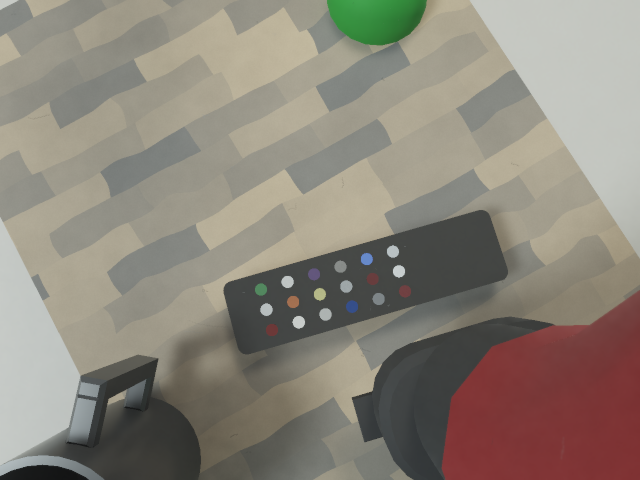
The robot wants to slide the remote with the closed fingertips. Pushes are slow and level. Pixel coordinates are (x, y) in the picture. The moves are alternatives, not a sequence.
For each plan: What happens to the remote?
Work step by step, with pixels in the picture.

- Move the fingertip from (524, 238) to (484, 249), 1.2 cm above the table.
Center of mass: (364, 281)
The line of the push goes through the center of mass.
That leaves almost no lever to turn it.
Answer: It slides along with almost no turn.

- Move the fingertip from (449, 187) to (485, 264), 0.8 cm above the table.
Center of mass: (364, 281)
Looking along the push, its line passes 7.2 cm left of the center of mass.
Pushing on the left turns it clockwise.
Answer: It slides, and turns clockwise by about 25° (seen from above).

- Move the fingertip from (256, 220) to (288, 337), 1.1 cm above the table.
Center of mass: (364, 281)
Looking along the push, its line passes 5.3 cm right of the center of mass.
Pushing on the right turns it counterclockwise.
Answer: It slides, and turns counterclockwise by about 30° (seen from above).
